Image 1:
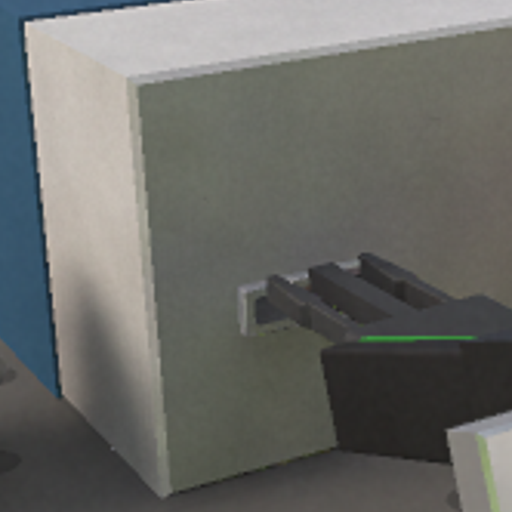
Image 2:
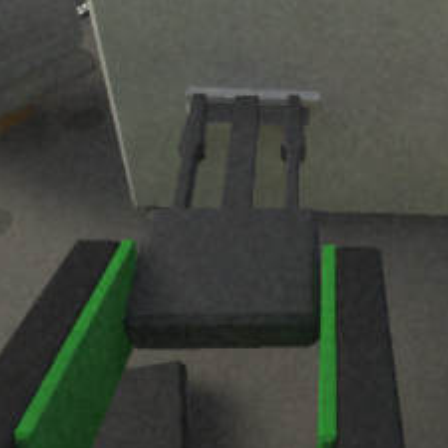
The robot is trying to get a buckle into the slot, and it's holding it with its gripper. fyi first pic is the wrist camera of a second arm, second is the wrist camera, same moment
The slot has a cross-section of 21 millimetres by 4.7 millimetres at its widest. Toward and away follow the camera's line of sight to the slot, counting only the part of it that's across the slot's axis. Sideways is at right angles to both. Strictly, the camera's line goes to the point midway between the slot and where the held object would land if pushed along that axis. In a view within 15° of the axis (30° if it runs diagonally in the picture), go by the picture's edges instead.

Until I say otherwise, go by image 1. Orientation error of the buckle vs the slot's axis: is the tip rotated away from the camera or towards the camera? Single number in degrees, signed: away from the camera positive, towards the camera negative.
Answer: -2

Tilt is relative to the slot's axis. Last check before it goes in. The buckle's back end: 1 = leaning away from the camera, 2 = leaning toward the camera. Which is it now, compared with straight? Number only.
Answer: 1

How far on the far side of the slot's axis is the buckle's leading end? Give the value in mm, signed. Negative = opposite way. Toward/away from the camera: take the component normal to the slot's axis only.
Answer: -4
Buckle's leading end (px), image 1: (319, 276)
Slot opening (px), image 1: (315, 298)
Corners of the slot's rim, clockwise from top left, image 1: (253, 298), (372, 271), (373, 298), (255, 326)
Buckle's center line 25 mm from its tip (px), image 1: (403, 325)
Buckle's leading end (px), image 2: (247, 103)
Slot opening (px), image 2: (253, 113)
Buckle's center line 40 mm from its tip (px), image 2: (228, 286)
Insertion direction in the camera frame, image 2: [-0.02, -0.67, 0.74]
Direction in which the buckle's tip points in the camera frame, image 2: [-0.06, -0.67, 0.74]
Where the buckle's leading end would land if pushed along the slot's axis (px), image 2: (249, 93)
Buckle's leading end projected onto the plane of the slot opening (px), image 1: (310, 271)

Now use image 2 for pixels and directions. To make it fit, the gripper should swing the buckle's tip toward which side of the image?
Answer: Right
